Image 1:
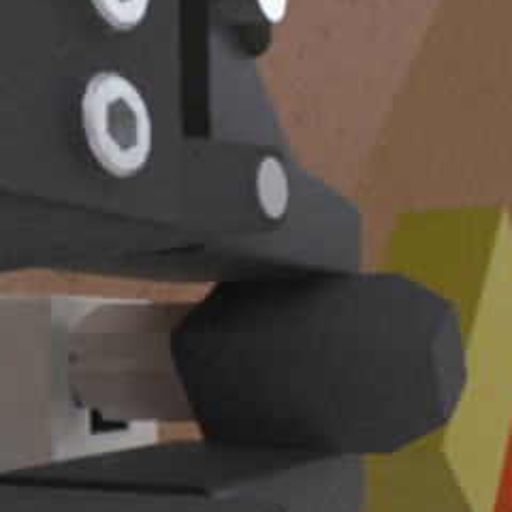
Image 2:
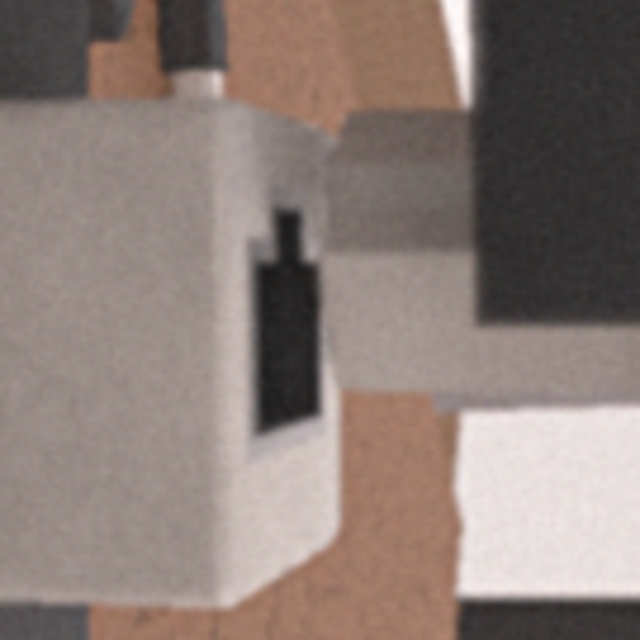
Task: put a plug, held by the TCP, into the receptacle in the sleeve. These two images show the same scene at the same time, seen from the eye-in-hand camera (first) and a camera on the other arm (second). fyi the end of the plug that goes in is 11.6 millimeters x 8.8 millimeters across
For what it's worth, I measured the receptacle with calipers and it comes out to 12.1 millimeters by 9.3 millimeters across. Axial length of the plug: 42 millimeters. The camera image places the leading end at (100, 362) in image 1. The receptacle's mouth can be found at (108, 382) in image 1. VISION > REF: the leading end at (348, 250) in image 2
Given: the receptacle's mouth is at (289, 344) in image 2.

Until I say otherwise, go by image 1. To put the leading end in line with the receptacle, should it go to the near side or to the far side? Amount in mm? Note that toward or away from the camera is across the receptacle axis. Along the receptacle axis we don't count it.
4.0 mm to the far side

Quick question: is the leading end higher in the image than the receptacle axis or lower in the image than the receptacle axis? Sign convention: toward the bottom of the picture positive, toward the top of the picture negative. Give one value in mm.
-2.4

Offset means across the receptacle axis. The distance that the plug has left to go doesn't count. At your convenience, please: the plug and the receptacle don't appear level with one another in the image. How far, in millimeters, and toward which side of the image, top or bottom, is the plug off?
Toward the top, 2.4 mm

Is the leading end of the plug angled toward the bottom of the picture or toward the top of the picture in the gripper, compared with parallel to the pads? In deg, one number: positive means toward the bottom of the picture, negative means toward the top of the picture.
0

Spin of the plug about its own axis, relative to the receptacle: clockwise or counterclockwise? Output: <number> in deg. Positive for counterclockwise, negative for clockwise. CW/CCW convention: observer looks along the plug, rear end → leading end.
31

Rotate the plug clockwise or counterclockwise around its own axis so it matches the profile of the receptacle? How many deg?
31° clockwise
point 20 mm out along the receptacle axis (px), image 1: (257, 383)
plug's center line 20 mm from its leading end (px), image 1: (255, 362)
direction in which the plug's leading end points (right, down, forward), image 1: [-0.95, -0.01, 0.32]
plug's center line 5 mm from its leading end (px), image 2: (463, 249)
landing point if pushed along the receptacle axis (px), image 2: (302, 251)
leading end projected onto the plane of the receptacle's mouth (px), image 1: (85, 362)
